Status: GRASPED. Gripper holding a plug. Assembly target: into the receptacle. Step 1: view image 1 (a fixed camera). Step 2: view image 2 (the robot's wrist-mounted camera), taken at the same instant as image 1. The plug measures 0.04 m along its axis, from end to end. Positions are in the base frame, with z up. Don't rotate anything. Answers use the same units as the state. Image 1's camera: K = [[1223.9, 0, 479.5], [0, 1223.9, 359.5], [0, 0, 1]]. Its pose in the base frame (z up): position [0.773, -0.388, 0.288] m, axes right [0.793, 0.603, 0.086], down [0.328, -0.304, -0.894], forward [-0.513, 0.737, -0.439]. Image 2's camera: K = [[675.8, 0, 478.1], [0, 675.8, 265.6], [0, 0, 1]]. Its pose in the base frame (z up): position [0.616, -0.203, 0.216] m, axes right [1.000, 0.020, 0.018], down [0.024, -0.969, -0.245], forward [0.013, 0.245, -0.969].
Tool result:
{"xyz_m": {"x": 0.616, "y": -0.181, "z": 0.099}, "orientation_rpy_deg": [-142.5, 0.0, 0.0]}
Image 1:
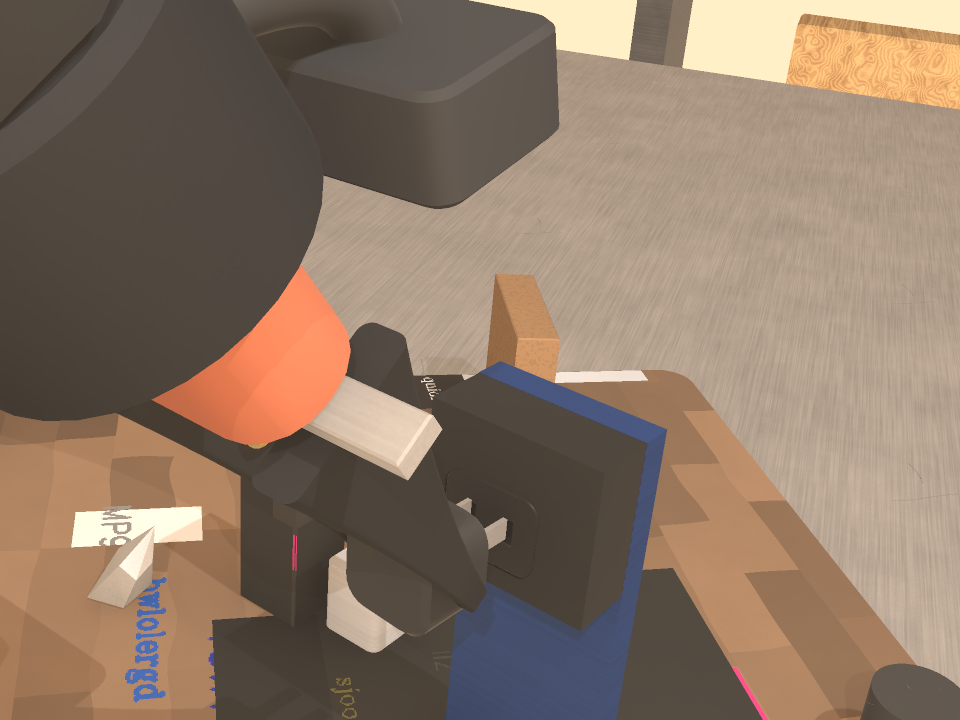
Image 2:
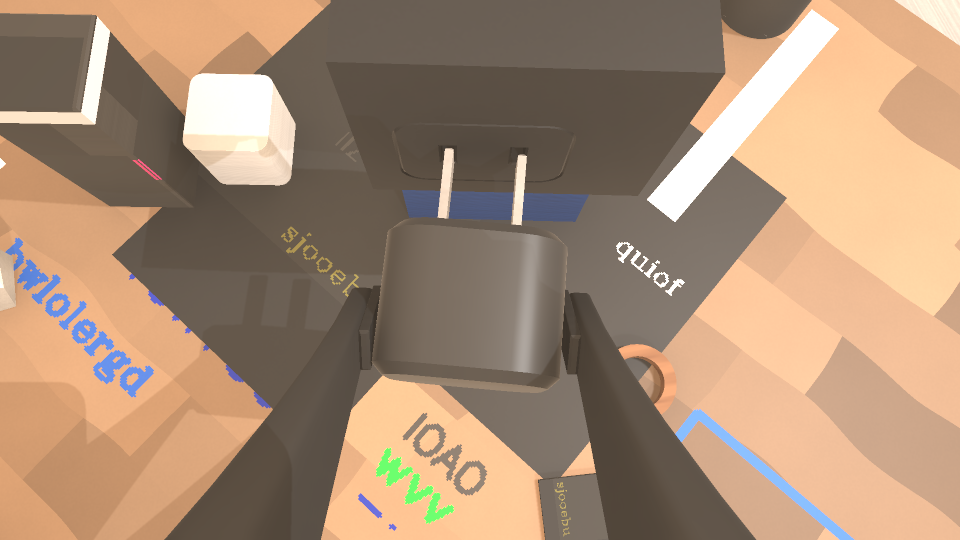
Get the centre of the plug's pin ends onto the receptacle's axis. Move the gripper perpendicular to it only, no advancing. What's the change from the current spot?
{"x": 0.000, "y": 0.000, "z": -0.003}
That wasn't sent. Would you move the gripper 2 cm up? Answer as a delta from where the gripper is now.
{"x": 0.000, "y": 0.000, "z": 0.020}
